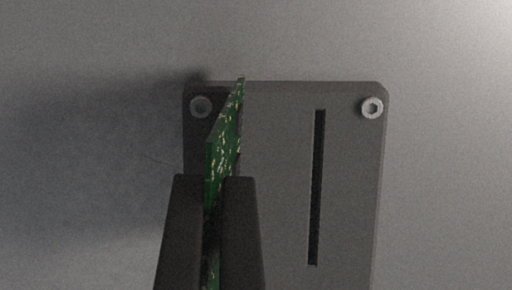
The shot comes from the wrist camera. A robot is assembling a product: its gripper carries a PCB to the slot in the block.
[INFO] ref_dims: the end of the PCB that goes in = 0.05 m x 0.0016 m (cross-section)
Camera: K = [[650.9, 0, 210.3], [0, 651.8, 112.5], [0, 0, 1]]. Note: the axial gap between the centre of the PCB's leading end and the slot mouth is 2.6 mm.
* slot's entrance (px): [315, 191]
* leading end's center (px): [238, 158]
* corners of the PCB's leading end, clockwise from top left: [239, 76], [245, 76], [236, 233], [231, 232]
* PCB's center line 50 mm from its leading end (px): [206, 246]
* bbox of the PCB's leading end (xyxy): [231, 76, 245, 233]
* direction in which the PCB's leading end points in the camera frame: [0.18, -0.32, 0.93]
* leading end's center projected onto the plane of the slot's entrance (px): [238, 154]
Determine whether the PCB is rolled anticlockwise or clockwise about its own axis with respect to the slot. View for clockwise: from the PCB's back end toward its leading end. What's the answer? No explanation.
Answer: clockwise
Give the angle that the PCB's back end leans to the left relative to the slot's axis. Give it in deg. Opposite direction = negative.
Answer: +8.7
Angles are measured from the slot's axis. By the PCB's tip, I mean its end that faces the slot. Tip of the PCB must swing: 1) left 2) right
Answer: 1
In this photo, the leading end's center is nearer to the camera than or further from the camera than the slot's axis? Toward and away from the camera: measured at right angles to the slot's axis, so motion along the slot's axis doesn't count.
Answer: nearer
